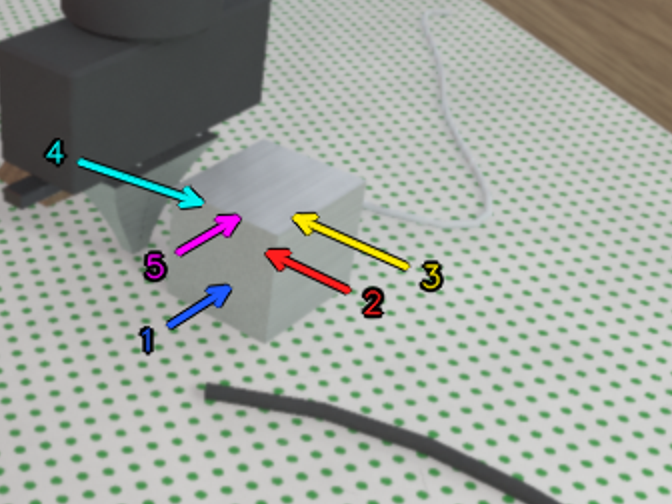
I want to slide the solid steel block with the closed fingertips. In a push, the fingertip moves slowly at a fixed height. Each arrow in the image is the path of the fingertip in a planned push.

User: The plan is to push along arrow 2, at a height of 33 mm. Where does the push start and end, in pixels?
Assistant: From (347, 290) to (269, 253)

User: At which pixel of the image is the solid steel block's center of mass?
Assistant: (264, 238)

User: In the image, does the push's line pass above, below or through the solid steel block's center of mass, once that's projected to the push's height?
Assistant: Below it

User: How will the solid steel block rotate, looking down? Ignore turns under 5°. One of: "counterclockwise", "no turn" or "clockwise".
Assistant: clockwise
